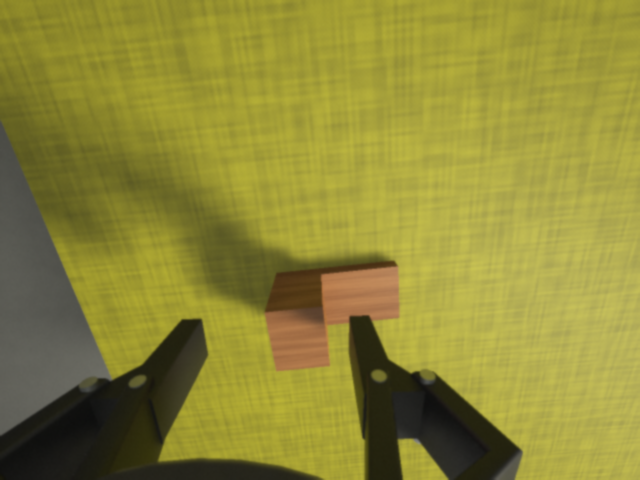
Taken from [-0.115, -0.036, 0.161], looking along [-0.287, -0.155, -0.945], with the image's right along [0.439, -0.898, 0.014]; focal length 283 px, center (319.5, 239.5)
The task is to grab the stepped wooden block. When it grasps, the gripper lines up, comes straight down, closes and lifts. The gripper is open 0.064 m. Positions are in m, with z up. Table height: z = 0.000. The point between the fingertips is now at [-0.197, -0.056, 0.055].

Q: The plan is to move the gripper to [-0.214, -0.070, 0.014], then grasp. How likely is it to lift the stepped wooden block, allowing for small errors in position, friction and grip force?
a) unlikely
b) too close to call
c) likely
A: c

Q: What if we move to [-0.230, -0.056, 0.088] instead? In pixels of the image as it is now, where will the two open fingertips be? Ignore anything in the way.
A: [144, 461] and [316, 457]

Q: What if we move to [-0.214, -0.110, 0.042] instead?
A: [301, 382] and [420, 379]
